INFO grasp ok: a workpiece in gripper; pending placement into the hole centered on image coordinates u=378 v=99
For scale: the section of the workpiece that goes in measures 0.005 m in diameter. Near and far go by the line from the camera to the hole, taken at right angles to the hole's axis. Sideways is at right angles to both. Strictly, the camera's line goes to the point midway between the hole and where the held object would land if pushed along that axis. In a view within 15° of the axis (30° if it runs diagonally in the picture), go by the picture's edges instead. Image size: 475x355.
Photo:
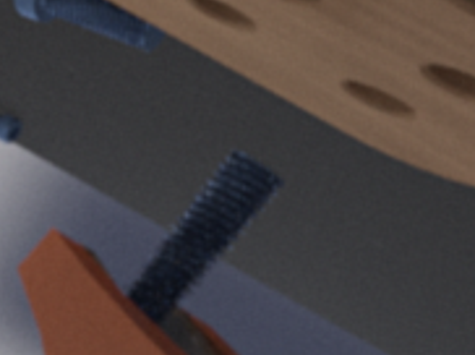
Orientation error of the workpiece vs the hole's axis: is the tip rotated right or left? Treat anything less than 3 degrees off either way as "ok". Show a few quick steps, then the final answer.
Tip at (259, 165)
10 mm back along its center line: (181, 261)
If it were straight, that would be at (193, 268)
The difference has a component of 13.7 px left
At about 13.01 px/mm, that's 13.7 / 13.01 = 1.1 mm
Its tail end leans asin(1.1 / 10) = 6° that way, so its tip points right
Answer: Right
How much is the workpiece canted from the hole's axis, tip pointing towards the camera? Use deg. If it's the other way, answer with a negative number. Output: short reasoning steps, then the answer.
If it were straight, the workpiece would be seen about 80° from end-on
It's seen about 82° from end-on
Its tail end leans 82 - 80 = 2° farther from the camera, so its tip points closer to the camera
Answer: 2
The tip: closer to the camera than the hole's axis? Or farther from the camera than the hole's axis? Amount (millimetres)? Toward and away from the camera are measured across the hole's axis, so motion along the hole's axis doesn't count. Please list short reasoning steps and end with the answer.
Tip at (259, 165), hole at (378, 99)
Gap along the axis ≈ 8.6 mm
Pushed straight in, it lands at (316, 76)
Its miss has a component of 5.0 px farther from the camera
Scale that way ≈ 3.16 px/mm
Offset = 5.0 / 3.16 = 1.6 mm
Answer: Farther, 1.6 mm
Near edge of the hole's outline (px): (384, 92)
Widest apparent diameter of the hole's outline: 76 px
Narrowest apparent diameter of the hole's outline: 17 px
